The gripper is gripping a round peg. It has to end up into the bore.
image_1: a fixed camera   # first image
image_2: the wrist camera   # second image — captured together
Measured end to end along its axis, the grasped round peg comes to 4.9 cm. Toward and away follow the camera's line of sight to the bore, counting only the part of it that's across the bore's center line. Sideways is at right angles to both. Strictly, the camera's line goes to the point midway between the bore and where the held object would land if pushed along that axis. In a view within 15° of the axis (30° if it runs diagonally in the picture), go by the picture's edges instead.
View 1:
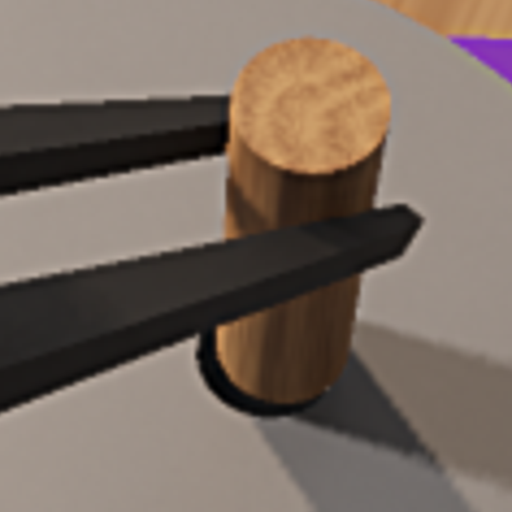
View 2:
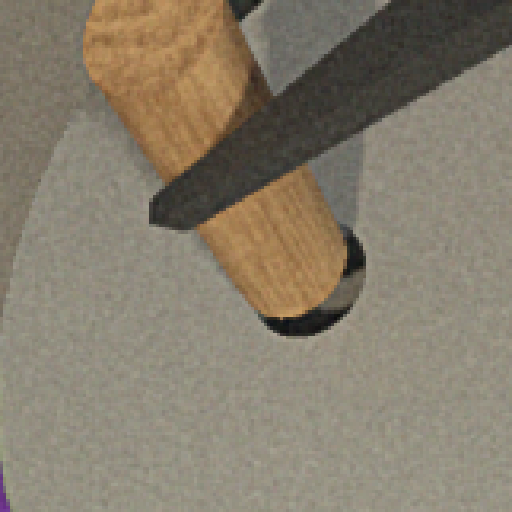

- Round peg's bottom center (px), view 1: (283, 343)
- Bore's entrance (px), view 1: (266, 356)
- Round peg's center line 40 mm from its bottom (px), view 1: (305, 155)
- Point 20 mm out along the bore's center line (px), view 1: (281, 257)
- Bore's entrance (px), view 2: (307, 278)
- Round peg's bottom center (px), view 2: (290, 263)
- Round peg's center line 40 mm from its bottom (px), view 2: (183, 82)
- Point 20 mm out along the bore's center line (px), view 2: (250, 210)
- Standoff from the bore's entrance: 3.0 mm
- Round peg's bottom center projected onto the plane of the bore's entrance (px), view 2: (298, 272)
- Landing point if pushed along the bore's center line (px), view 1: (281, 357)

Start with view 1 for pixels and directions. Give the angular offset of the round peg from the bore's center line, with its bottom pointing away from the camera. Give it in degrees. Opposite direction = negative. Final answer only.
5
